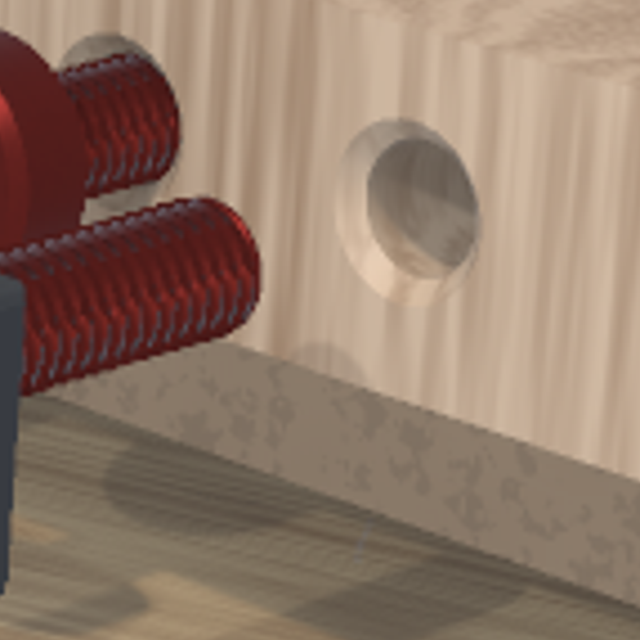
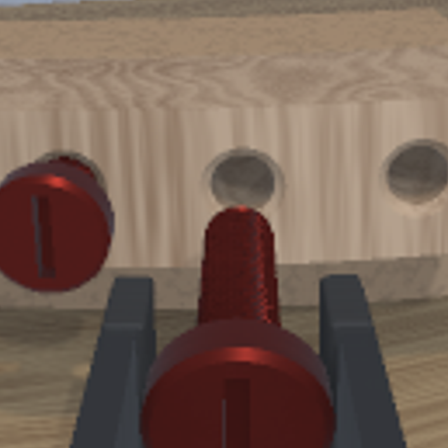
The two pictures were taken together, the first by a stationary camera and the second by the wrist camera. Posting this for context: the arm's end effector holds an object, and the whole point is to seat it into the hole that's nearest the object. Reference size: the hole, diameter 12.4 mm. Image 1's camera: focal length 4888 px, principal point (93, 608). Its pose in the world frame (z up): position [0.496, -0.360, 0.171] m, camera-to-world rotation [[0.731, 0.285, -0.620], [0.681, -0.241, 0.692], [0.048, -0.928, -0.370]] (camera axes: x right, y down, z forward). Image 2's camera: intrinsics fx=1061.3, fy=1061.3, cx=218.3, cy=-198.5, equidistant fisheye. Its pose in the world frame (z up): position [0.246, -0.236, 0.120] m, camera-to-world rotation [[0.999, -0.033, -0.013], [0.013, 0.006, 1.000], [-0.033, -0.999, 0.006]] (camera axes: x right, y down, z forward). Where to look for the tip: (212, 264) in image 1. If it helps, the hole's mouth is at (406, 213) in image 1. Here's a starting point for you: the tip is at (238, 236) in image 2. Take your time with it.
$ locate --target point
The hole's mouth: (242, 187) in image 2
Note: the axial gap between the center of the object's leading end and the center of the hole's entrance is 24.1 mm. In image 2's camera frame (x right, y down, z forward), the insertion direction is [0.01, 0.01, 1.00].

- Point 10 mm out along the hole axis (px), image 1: (330, 235)
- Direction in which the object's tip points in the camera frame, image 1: [0.69, -0.24, 0.69]
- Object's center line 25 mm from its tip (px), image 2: (238, 300)
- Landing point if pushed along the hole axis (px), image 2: (238, 187)
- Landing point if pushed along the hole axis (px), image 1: (398, 210)

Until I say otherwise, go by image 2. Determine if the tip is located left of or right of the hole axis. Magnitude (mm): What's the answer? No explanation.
1 mm left
